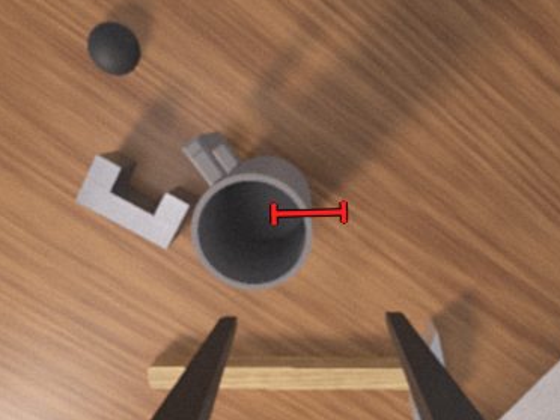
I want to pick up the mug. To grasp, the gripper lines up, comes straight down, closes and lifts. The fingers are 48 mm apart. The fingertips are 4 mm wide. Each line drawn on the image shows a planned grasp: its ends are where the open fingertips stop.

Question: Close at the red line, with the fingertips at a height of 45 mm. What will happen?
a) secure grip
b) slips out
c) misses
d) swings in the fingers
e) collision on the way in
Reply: a
